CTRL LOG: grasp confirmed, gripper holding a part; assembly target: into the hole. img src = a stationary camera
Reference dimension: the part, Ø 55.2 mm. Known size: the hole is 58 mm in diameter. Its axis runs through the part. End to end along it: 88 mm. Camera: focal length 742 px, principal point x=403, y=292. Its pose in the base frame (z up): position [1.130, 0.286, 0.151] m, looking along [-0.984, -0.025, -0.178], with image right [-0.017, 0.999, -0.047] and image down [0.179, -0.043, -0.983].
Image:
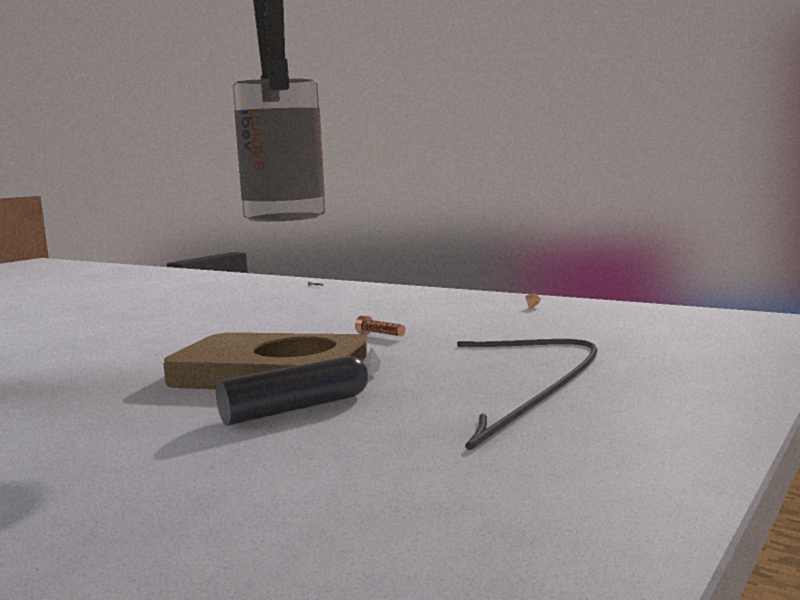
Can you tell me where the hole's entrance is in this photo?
x=294, y=346
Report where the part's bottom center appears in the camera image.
x=284, y=216
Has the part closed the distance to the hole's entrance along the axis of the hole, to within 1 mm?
no
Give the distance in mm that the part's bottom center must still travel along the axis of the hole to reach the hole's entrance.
90.2 mm
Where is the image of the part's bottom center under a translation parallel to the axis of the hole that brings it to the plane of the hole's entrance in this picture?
x=294, y=346
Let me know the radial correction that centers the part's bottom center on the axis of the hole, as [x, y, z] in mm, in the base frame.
[-1.0, 0.1, 0.0]
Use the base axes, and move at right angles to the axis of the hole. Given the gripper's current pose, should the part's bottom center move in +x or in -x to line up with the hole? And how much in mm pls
Unclear from this view: somewhere between 3.0 mm -x and 8.0 mm +x. I'd look again from closer, or from another side.
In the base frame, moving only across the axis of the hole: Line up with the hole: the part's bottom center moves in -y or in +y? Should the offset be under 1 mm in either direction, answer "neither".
neither
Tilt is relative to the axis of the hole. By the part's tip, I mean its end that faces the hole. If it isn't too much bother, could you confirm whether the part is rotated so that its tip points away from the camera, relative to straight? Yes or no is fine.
Yes
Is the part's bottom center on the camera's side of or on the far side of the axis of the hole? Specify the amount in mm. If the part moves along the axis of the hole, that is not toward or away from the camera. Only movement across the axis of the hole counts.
Hard to tell from this view: probably between 11.0 mm to the camera's side and 2.0 mm to the far side. I'd look again from closer, or from another side.
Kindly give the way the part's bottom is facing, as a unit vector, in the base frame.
[-0.04, -0.01, -1.00]
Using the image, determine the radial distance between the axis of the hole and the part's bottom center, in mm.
1.0 mm
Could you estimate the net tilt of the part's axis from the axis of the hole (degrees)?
3°
